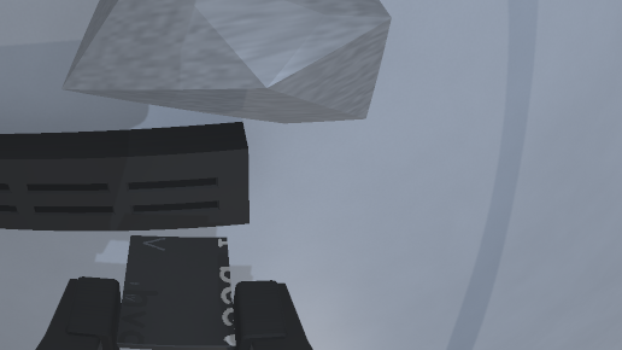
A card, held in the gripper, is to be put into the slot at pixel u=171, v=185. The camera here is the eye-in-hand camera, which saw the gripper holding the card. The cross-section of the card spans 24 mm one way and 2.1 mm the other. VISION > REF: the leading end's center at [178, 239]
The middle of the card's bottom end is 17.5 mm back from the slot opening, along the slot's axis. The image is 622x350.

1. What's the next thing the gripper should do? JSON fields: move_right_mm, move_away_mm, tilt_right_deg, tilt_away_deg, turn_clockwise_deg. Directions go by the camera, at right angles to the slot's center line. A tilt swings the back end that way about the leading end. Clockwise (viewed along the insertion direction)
{"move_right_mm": -2.3, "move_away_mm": -3.6, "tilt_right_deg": 0, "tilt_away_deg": -2, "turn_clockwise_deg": -6}
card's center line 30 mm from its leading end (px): [176, 340]
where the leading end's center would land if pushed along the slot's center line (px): [179, 195]
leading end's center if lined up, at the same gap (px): [169, 228]
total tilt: 2°
